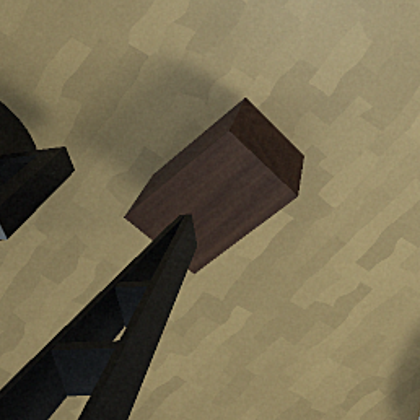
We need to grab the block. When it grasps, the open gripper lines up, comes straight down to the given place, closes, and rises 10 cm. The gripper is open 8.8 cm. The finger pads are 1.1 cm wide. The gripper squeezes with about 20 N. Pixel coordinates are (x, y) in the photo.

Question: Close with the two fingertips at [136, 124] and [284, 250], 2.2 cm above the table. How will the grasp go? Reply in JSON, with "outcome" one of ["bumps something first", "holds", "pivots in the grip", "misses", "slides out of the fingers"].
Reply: {"outcome": "holds"}
